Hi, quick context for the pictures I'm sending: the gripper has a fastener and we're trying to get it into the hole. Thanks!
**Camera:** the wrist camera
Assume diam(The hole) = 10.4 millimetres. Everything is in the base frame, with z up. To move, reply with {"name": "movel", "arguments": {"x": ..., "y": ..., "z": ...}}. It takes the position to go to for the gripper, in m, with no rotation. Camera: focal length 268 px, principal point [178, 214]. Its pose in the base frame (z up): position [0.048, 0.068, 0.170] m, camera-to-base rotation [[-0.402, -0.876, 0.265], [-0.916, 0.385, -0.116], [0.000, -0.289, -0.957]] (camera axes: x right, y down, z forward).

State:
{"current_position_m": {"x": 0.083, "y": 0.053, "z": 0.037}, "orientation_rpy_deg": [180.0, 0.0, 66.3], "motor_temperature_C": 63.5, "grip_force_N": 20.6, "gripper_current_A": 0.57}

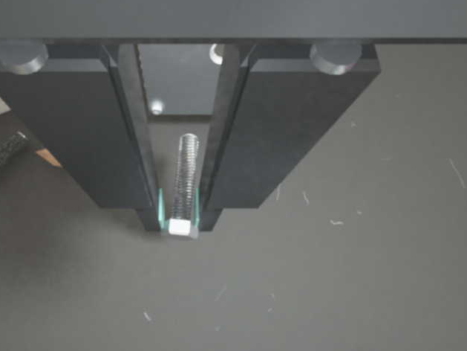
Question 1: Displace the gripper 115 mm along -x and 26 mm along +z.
{"name": "movel", "arguments": {"x": -0.032, "y": 0.053, "z": 0.063}}
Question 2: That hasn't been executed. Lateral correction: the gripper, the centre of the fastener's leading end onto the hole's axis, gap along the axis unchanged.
{"name": "movel", "arguments": {"x": 0.076, "y": 0.038, "z": 0.059}}
